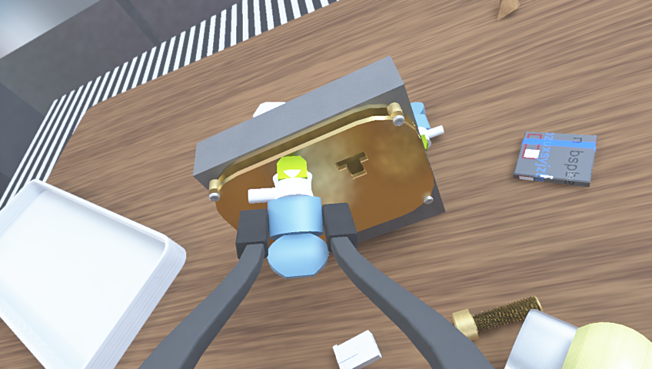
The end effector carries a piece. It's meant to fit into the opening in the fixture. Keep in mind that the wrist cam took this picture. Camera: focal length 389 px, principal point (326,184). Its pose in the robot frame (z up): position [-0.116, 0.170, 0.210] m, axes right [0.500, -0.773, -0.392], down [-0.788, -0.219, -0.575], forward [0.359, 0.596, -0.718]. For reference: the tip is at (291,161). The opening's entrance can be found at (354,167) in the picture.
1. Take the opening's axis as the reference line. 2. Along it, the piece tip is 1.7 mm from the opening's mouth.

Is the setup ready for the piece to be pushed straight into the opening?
Not yet. Swing the piece's tail end 4 degrees right and 15 degrees towards the camera, pivoting on its tip. Turn it 24 degrees counterclockwise, as seen from its tail end. Shift the piece 24 mm right and 12 mm away from the camera. Then guide it straight in.

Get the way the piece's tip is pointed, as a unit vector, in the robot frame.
[0.81, 0.54, 0.22]

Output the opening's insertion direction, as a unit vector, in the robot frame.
[0.75, 0.66, 0.00]

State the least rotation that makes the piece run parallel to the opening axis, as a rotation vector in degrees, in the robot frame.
[-9, 10, 8]

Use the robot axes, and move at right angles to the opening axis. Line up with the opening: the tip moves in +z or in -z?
-z

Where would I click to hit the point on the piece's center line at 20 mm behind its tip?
(294,208)

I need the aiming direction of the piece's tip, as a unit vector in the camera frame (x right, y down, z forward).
[-0.10, -0.89, 0.45]

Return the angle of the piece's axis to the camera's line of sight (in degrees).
59

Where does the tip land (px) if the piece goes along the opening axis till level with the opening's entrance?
(291,157)
